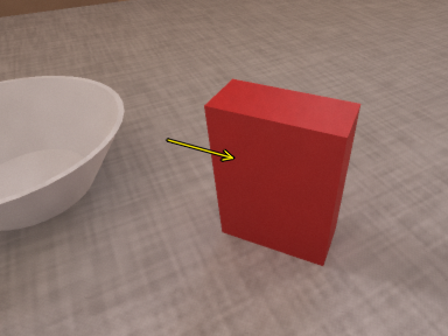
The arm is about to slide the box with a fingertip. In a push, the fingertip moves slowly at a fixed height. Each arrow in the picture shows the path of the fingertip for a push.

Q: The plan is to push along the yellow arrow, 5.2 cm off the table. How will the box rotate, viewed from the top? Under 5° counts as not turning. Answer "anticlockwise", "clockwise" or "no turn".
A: no turn
